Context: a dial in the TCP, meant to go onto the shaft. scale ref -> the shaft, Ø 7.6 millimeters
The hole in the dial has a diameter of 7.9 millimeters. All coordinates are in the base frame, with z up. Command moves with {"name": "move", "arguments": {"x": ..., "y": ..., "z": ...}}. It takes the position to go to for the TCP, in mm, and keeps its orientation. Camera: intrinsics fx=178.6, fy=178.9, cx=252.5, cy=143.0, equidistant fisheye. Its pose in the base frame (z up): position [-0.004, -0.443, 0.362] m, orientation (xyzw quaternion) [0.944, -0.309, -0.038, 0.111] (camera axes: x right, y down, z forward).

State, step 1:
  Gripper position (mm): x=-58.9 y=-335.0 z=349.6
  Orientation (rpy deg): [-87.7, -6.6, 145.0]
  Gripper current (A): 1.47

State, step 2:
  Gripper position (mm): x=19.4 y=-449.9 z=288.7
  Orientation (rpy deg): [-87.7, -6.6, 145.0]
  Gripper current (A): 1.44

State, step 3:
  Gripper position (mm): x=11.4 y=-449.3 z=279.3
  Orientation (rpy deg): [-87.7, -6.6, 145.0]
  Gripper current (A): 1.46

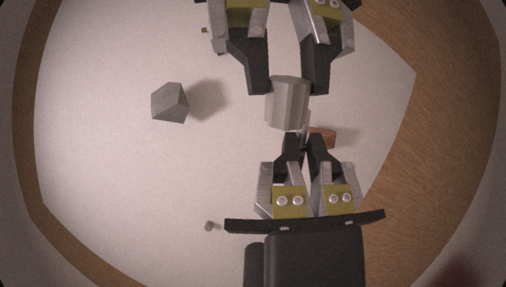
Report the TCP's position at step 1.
x=-58.9 y=-335.0 z=349.6
